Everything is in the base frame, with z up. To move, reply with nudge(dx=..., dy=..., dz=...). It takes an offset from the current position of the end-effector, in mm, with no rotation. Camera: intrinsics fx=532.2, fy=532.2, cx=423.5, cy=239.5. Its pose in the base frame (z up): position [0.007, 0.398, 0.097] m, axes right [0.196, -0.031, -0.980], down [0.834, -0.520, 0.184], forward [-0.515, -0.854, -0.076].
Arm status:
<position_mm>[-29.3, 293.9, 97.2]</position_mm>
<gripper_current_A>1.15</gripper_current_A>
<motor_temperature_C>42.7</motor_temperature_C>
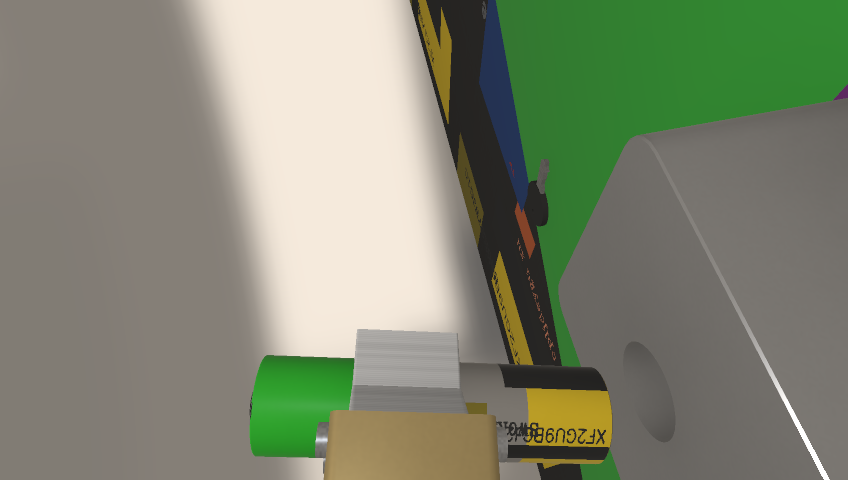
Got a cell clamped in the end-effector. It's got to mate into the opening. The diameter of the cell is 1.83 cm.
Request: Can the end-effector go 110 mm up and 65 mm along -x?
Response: nudge(dx=-65.0, dy=0.0, dz=110.0)
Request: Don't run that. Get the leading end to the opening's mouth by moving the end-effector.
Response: nudge(dx=-2.5, dy=-1.3, dz=-12.6)
